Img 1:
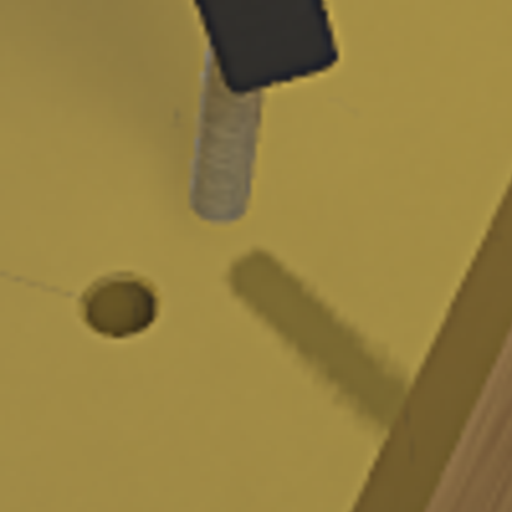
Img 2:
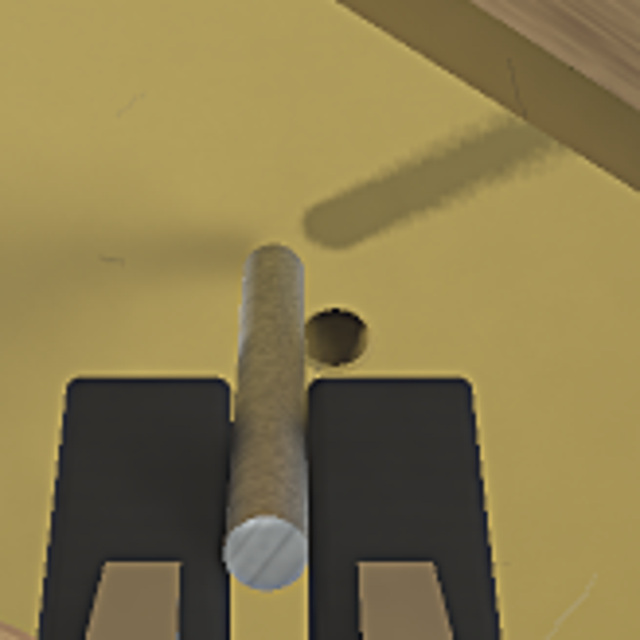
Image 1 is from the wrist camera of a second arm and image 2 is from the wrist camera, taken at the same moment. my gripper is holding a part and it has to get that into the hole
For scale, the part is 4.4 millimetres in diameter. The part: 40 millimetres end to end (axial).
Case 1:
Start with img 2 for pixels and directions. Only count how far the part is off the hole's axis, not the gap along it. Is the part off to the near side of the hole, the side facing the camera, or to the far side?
near
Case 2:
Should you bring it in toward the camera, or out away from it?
Out away from it
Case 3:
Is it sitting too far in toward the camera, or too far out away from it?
Too far in toward the camera
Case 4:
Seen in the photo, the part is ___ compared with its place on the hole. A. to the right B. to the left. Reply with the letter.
B
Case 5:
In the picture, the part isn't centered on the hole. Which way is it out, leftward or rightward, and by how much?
Leftward, 4 mm
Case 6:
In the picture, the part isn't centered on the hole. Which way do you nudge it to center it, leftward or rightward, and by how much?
Rightward, 4 mm
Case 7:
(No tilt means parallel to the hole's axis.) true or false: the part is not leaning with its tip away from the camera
false
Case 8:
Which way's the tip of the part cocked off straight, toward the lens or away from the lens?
Away
